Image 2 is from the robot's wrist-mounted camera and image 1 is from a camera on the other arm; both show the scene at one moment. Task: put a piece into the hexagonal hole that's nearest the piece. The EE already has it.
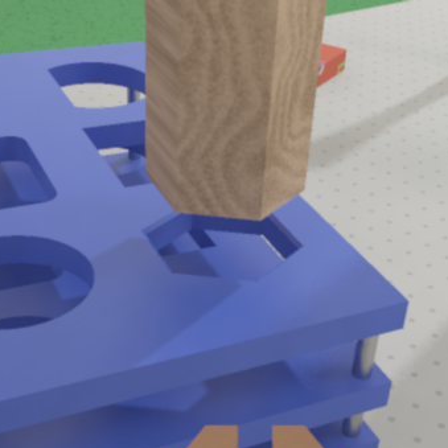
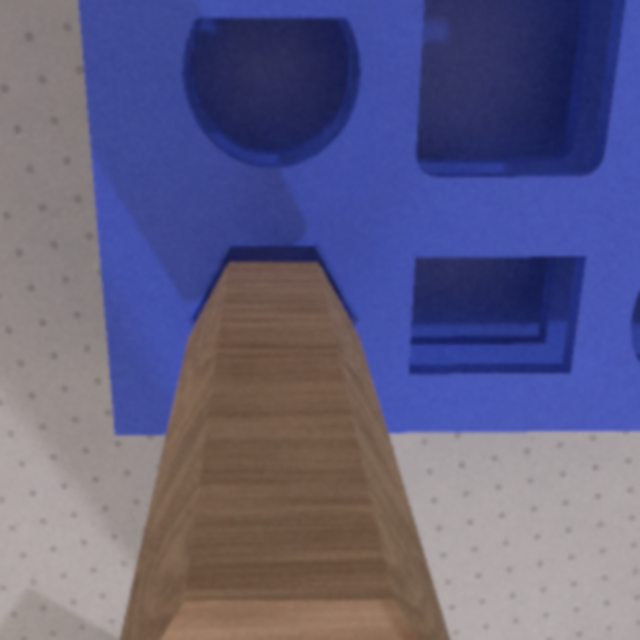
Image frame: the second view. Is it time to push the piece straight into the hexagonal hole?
Yes. It's lined up and straight, so slide it straight in.
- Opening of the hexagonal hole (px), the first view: [222, 238]
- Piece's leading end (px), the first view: [225, 182]
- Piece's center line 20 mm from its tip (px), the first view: [229, 102]
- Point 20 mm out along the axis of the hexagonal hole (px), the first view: [226, 165]
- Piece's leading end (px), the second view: [273, 337]
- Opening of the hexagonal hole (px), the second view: [273, 318]
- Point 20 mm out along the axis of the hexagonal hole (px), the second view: [274, 343]
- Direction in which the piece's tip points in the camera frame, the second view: [-0.02, -0.45, 0.89]
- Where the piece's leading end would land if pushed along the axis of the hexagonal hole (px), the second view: [273, 318]
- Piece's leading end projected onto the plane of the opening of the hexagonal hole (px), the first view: [222, 238]
